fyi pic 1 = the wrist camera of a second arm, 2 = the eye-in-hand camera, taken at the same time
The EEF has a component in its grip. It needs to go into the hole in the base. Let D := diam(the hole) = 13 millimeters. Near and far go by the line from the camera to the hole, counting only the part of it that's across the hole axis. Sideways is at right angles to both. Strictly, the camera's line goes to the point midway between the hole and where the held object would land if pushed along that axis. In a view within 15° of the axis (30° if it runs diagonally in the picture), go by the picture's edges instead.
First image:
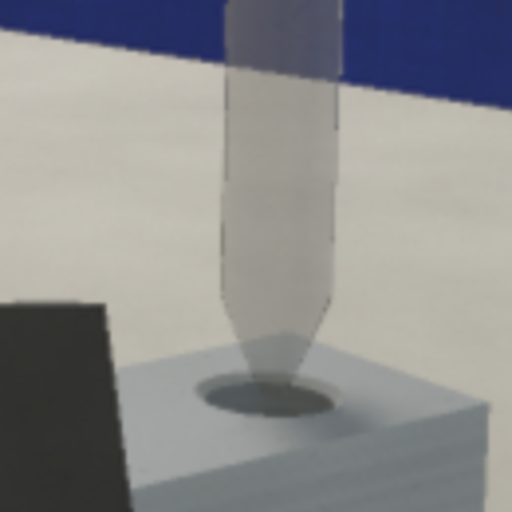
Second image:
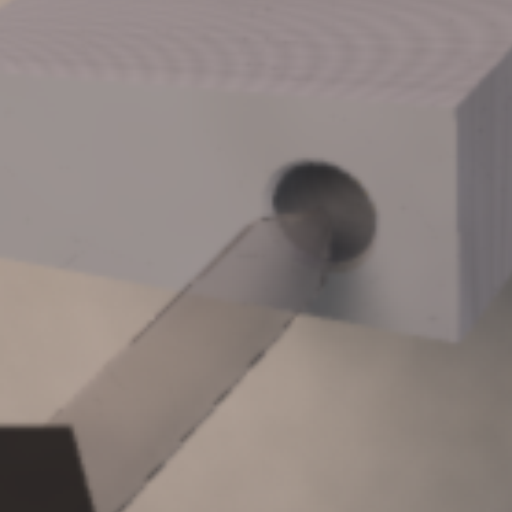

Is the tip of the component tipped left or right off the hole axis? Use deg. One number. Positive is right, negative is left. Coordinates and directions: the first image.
0
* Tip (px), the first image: [272, 391]
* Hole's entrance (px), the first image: [269, 393]
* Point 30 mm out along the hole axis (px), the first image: [278, 103]
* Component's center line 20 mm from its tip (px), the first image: [278, 199]
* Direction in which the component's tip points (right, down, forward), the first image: [0.01, 0.98, 0.20]
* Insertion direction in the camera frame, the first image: [0.01, 0.98, 0.20]
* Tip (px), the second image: [321, 219]
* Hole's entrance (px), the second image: [319, 217]
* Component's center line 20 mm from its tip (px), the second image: [236, 308]
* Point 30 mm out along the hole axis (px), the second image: [186, 355]
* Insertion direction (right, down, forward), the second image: [0.60, -0.57, 0.57]
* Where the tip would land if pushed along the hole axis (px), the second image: [322, 218]
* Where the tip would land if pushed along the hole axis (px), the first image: [272, 393]
